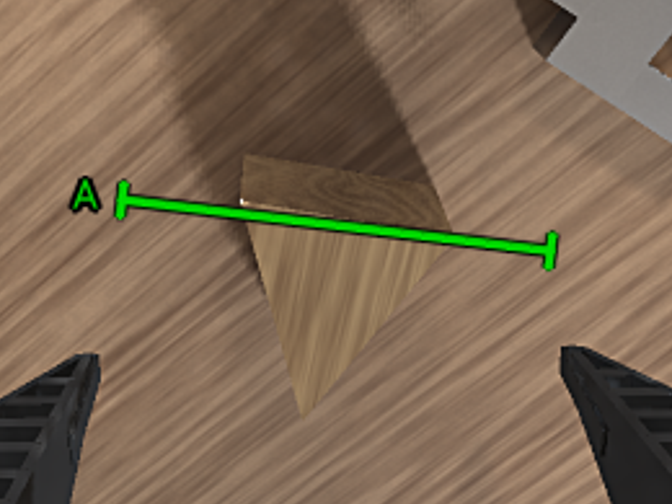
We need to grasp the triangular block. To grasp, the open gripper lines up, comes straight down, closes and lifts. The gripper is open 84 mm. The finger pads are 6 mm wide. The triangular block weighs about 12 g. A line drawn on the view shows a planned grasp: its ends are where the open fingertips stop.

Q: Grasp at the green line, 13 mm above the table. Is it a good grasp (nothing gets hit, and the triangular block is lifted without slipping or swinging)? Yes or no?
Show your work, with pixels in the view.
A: Open fingertips: [122, 199] and [550, 251]
Way in: clear.
The fingers overlap it by 9 mm from their tips.
Width at the pads: 37 mm
Once gripped, the pads press on it about 25° from head-on.
Weight: about 12 g
Center of mass: [328, 259], 9 mm horizontally from the middle of where it's gripped
The pads can hold that.
Answer: Yes
